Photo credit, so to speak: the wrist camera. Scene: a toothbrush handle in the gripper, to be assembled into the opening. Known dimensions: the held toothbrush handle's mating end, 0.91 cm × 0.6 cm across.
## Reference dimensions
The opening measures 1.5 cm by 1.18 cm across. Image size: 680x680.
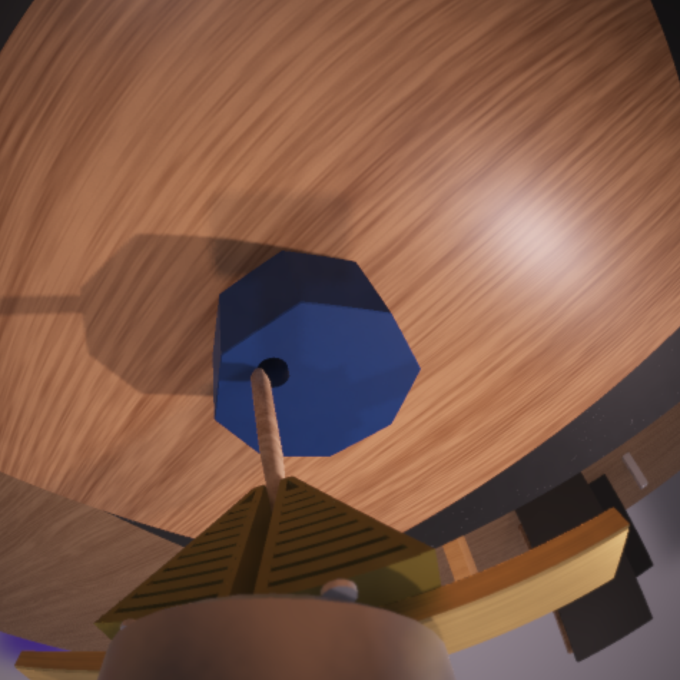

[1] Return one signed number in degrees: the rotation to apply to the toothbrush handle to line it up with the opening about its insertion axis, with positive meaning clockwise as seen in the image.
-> 8
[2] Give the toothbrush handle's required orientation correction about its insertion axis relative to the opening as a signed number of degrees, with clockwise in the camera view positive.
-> 8°
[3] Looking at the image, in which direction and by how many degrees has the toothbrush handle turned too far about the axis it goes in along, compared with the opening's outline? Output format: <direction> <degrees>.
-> counterclockwise 8
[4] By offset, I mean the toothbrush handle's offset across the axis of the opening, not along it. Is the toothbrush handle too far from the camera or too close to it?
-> Too close to the camera, by 1 mm.
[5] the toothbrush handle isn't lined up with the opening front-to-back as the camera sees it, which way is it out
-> forward, toward the camera
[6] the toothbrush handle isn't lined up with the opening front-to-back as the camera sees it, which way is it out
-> forward, toward the camera
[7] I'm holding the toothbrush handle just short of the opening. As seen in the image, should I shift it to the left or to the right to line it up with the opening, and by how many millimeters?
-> To the right, 5 mm
